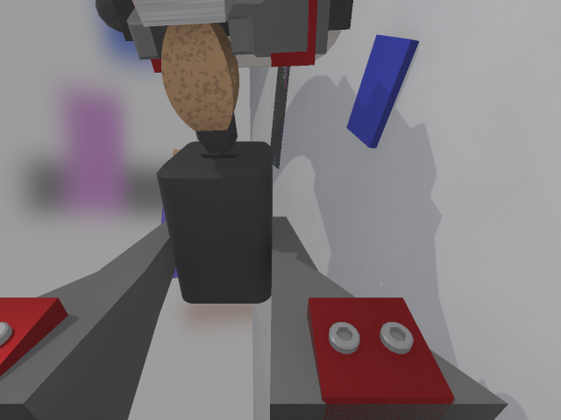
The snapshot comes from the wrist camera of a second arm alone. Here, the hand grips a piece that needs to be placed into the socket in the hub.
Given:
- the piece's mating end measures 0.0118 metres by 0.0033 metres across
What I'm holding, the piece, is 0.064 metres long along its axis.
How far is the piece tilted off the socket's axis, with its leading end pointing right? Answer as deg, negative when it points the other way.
5
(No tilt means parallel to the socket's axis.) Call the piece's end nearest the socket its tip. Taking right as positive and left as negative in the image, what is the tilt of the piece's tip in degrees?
5°
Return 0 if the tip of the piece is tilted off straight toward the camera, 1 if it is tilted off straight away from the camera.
1
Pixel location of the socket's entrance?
(220, 155)
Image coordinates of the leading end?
(218, 150)
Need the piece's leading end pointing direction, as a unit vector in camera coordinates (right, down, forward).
[0.05, 0.77, 0.64]
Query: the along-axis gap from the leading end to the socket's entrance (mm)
2.0
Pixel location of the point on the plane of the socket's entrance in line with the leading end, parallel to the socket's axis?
(219, 157)
